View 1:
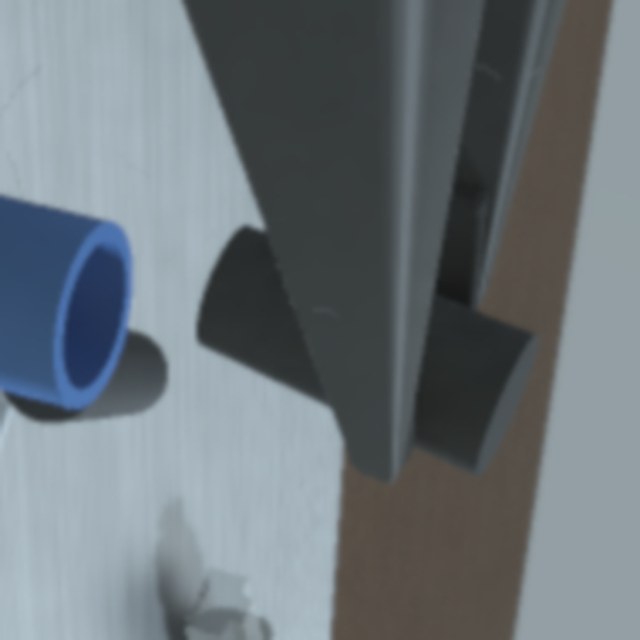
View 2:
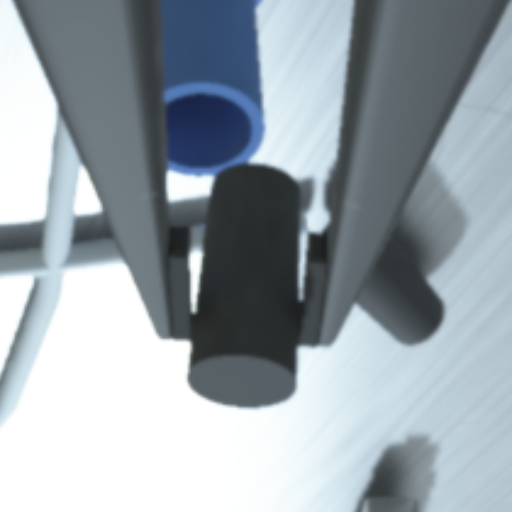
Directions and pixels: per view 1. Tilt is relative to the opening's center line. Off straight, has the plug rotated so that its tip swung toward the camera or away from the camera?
Toward the camera

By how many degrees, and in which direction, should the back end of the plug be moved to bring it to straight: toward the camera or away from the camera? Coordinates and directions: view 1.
2.0°, toward the camera

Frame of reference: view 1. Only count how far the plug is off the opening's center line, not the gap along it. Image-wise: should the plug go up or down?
Down

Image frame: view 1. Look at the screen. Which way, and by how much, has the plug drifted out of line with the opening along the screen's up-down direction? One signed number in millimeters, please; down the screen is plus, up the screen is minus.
-5 mm

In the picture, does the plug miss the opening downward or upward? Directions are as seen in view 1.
It misses upward in the picture.

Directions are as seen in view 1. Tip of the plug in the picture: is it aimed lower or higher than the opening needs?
higher

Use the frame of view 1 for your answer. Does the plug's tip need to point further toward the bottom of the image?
Yes

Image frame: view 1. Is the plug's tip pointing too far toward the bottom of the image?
No

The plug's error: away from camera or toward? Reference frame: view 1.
Away from the camera.
